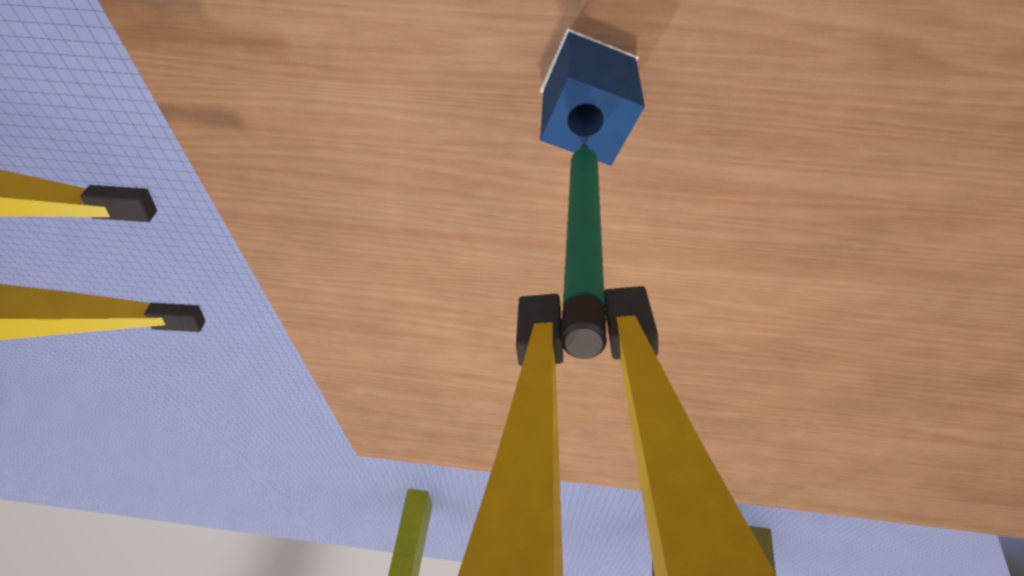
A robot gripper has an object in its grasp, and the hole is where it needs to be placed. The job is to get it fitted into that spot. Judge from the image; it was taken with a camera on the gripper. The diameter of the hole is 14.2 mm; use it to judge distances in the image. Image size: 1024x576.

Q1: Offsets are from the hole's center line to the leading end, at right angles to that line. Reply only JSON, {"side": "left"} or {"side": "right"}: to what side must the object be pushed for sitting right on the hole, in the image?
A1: {"side": "right"}
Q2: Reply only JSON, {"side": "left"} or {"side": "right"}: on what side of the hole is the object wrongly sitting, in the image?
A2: {"side": "left"}
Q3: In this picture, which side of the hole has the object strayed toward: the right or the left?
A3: It has strayed toward the left.
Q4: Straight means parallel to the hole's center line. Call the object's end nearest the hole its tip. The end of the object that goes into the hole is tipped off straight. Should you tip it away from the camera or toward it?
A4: toward
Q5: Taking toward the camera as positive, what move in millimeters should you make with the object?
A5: 10.1 mm
